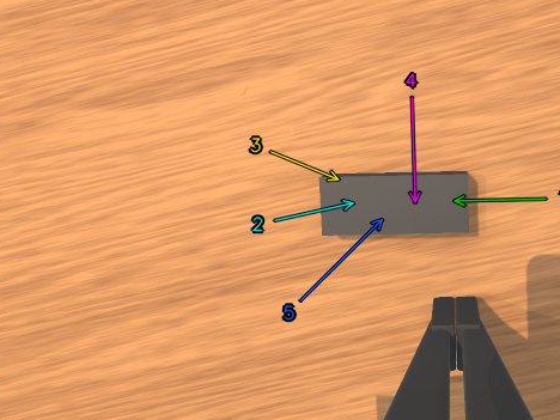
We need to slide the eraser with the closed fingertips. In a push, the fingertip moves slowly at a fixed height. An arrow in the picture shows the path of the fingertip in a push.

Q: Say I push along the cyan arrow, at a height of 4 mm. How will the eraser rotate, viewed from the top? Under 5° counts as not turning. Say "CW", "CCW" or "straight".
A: straight
